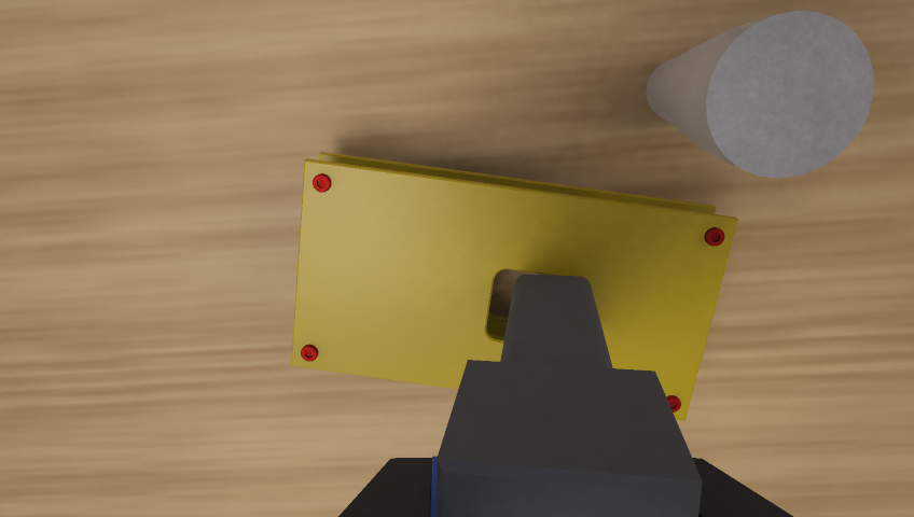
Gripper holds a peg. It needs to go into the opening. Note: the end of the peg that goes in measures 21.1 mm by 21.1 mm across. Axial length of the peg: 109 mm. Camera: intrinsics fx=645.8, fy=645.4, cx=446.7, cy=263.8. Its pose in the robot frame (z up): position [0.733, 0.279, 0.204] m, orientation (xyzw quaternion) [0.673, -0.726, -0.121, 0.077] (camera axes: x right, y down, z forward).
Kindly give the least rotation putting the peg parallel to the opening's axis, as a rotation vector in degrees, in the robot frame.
[5, -4, 0]
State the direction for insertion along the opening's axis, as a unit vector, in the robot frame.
[0.00, 0.00, -1.00]
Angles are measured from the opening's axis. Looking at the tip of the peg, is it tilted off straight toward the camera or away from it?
Away
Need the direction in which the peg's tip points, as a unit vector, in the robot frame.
[-0.06, -0.09, -0.99]
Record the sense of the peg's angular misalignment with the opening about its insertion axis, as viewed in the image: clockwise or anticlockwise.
anticlockwise
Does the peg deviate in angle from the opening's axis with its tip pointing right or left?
right
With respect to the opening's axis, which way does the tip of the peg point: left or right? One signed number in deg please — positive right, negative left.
4.4
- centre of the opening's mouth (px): (527, 309)
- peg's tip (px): (551, 311)
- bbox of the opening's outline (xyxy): [484, 268, 572, 349]
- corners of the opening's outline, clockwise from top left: (495, 268), (572, 278), (558, 349), (484, 338)
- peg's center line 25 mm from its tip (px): (552, 342)
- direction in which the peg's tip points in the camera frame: [0.15, -0.23, 0.96]
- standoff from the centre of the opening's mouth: 3 mm
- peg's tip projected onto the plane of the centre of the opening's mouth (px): (550, 308)
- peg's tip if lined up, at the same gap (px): (528, 312)
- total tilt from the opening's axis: 6.3°
